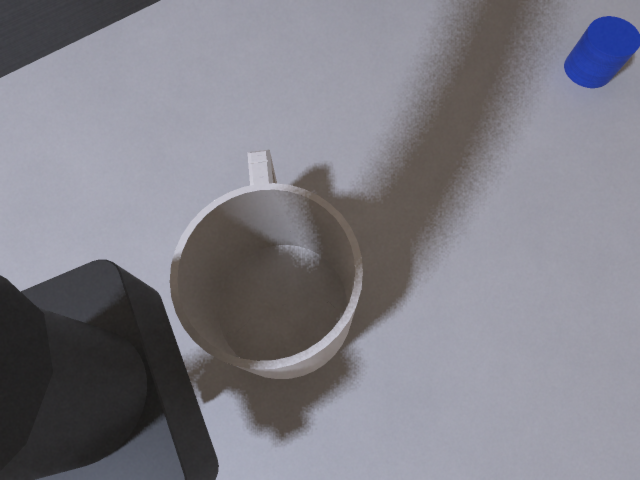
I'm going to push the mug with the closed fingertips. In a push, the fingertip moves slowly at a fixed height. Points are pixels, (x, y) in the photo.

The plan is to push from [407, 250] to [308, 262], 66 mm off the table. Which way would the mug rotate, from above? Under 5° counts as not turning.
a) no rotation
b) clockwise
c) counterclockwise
a
